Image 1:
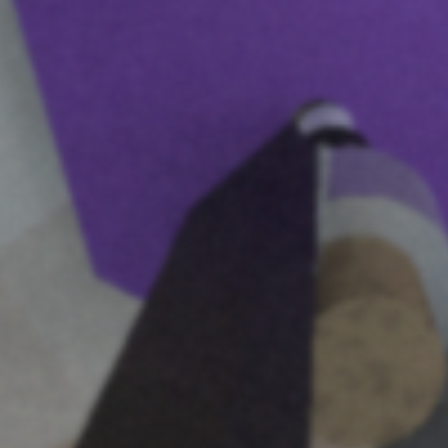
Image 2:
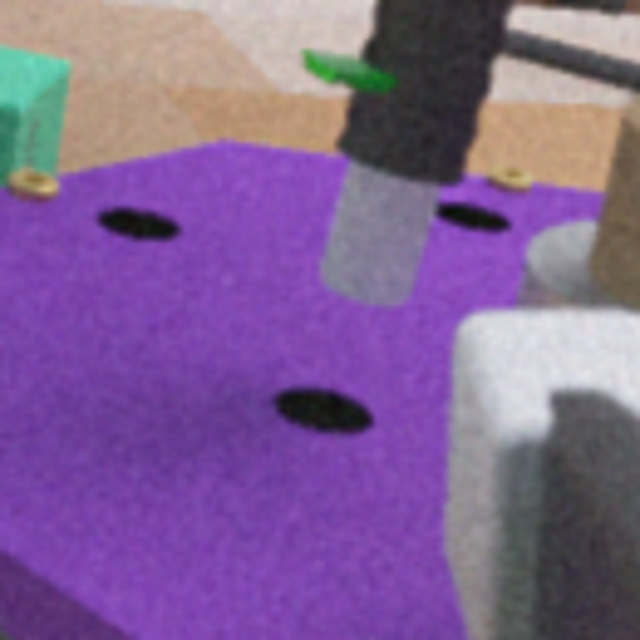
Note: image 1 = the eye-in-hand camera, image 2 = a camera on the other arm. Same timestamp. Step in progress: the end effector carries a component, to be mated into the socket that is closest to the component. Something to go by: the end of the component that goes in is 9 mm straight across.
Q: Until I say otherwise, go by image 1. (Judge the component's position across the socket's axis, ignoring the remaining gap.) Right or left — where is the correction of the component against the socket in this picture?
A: Left
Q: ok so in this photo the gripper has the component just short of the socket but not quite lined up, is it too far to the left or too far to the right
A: too far to the right
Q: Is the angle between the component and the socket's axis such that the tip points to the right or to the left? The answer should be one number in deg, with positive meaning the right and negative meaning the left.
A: -4.2
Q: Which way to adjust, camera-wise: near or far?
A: Far.
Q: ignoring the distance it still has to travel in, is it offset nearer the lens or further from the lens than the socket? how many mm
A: nearer the lens, 5 mm
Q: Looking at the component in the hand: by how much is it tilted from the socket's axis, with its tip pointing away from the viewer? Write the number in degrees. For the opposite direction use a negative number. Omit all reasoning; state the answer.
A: 5.1
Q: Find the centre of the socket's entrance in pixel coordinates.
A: [318, 126]
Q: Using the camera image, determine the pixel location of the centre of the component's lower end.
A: [325, 130]
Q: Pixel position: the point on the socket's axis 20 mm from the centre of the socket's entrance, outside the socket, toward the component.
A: [317, 191]
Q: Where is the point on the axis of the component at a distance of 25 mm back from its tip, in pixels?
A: [338, 207]
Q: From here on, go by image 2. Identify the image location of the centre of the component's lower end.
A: [362, 289]
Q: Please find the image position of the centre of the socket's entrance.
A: [323, 410]
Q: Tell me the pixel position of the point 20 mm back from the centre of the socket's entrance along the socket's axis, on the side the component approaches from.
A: [361, 218]
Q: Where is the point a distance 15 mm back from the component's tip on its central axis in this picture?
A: [404, 143]
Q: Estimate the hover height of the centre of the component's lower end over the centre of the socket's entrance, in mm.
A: 11
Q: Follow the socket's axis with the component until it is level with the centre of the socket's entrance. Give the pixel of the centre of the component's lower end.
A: [341, 391]
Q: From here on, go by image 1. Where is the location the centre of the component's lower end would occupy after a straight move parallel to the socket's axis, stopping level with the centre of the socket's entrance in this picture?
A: [326, 99]
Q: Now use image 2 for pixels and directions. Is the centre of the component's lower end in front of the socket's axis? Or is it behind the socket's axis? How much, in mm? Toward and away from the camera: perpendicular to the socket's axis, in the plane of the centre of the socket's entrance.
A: 5 mm behind
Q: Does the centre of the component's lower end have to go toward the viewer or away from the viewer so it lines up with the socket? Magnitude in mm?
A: 5 mm toward
